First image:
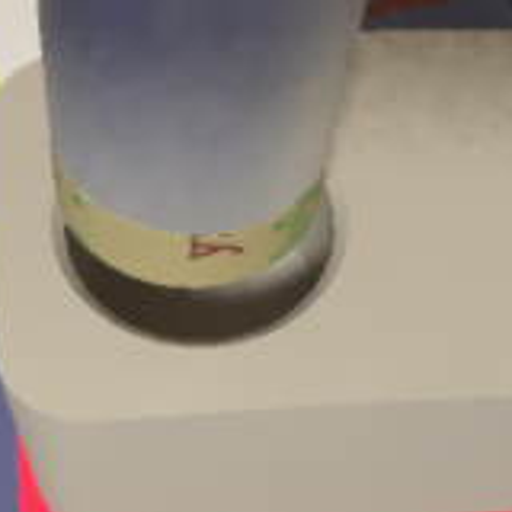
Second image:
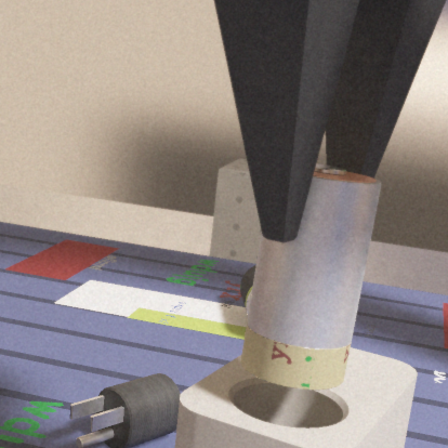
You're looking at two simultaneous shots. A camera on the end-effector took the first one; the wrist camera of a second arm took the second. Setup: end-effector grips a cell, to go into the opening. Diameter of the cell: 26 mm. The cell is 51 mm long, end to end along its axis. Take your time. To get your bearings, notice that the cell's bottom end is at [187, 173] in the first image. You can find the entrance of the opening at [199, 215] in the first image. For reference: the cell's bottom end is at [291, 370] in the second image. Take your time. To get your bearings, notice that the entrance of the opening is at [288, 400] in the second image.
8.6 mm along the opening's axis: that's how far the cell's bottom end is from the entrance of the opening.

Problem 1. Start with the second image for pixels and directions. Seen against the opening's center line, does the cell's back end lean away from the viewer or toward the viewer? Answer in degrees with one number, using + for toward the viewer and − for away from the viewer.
-2
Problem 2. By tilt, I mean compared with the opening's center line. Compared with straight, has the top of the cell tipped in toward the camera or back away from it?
It has tipped 2 degrees back away from the camera.
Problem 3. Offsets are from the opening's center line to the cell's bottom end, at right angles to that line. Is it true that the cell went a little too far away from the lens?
No
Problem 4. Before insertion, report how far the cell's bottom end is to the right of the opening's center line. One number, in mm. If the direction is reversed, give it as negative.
-0.2
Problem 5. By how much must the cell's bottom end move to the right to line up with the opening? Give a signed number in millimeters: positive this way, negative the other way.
0.2
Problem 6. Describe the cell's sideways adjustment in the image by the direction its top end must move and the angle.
Left, 2°
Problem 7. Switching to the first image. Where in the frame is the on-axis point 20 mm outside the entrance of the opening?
[197, 105]
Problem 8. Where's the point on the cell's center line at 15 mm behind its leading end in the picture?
[193, 86]
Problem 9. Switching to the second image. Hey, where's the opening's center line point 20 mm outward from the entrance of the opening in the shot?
[298, 326]
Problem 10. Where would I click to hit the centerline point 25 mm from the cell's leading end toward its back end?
[308, 274]
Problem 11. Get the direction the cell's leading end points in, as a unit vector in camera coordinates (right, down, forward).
[-0.14, 0.96, 0.23]
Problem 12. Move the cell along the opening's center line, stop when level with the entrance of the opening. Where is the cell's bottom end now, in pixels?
[287, 402]
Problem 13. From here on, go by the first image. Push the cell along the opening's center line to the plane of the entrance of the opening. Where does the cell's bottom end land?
[189, 218]
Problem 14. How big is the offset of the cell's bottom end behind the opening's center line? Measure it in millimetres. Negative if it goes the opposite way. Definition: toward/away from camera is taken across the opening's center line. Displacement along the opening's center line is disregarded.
-0.3
